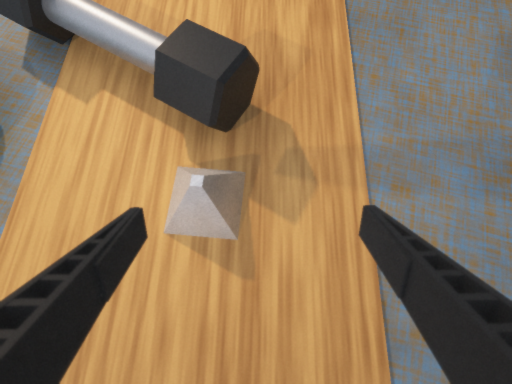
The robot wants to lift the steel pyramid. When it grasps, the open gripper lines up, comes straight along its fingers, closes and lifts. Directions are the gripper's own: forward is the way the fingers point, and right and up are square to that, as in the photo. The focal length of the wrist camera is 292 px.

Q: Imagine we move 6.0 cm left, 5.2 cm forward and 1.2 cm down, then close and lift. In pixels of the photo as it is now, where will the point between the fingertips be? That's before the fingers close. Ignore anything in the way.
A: (141, 195)

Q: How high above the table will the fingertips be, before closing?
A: 1.4 cm

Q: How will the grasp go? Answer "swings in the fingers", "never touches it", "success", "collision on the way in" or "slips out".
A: collision on the way in
